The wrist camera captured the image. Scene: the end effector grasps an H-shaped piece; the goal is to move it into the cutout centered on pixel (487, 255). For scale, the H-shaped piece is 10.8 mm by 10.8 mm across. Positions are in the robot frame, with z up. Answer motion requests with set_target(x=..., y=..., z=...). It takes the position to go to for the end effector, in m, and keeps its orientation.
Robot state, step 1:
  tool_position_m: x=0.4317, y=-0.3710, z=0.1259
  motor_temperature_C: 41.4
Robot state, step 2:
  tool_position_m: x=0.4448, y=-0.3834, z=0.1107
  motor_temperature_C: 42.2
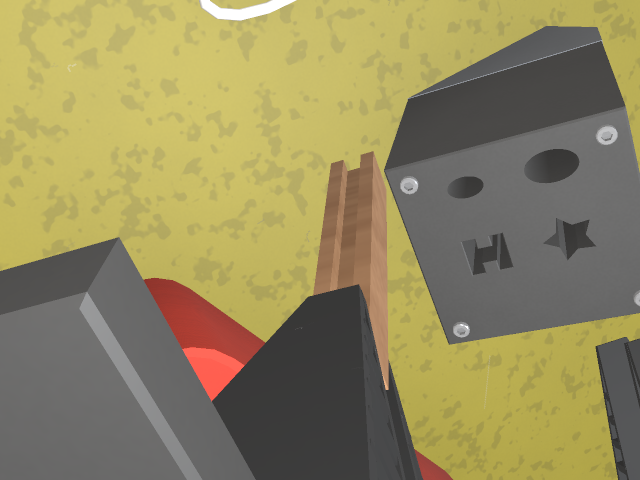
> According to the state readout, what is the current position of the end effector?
x=0.4448, y=-0.3834, z=0.1107
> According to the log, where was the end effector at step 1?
x=0.4317, y=-0.3710, z=0.1259
